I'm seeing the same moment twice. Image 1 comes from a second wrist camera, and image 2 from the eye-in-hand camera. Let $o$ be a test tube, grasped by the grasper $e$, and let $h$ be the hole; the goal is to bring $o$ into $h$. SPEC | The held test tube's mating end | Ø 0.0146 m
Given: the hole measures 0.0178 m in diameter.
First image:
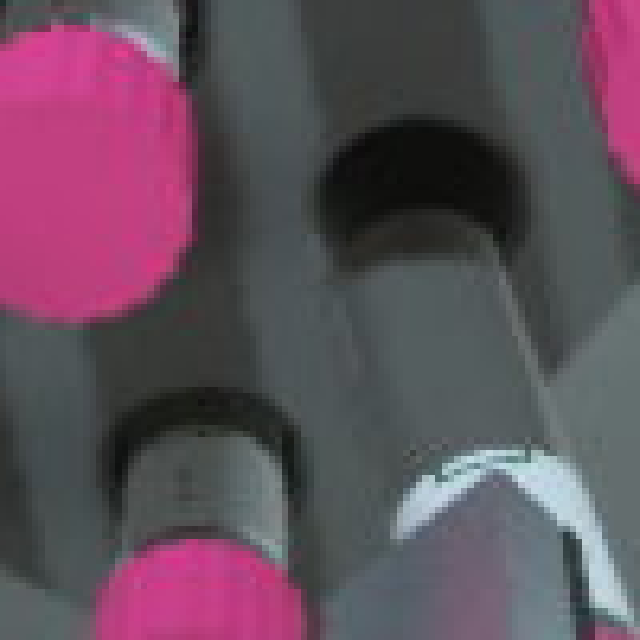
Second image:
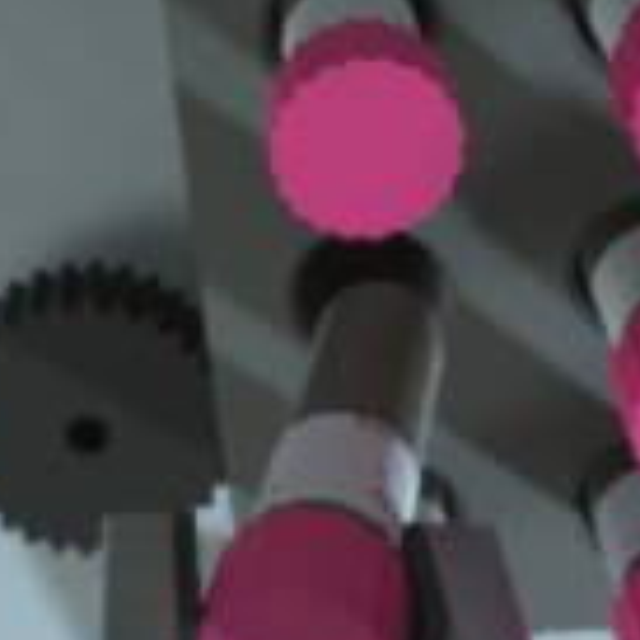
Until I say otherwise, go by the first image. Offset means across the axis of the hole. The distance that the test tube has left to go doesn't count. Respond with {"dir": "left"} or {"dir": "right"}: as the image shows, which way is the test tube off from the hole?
{"dir": "left"}
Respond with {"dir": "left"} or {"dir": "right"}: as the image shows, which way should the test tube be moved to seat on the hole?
{"dir": "right"}
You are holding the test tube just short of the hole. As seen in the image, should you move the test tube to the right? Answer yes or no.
Yes
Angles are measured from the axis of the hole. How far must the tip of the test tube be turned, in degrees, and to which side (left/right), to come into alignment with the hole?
6.4 degrees, right
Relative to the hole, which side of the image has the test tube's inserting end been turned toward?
Left
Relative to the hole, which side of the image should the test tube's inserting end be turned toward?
Right
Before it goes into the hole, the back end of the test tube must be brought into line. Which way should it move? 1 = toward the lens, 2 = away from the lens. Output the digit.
1
